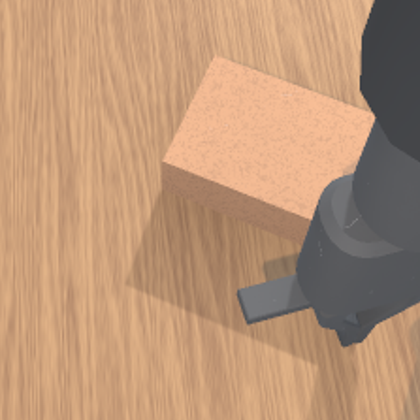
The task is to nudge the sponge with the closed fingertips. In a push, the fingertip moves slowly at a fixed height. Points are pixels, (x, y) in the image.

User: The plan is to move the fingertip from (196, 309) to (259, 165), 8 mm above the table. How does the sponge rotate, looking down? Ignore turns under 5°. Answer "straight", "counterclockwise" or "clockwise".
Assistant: clockwise
